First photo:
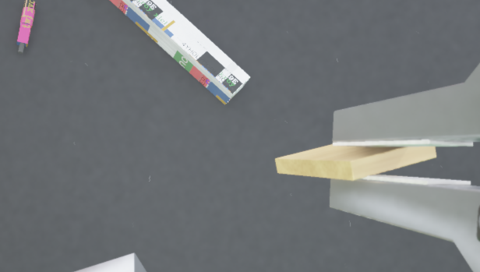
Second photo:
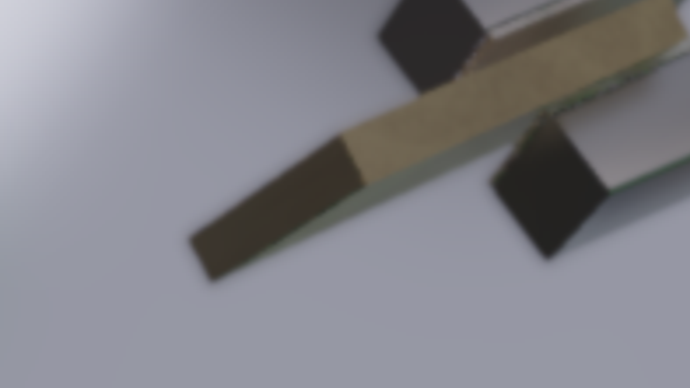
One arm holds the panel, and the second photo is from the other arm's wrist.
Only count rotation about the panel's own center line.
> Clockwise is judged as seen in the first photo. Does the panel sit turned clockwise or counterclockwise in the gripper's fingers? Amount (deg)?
counterclockwise, 14.3°

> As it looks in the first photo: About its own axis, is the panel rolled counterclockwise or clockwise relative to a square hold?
counterclockwise

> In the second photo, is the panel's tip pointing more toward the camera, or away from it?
toward

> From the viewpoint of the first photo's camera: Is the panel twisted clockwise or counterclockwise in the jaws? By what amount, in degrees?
counterclockwise, 14.3°
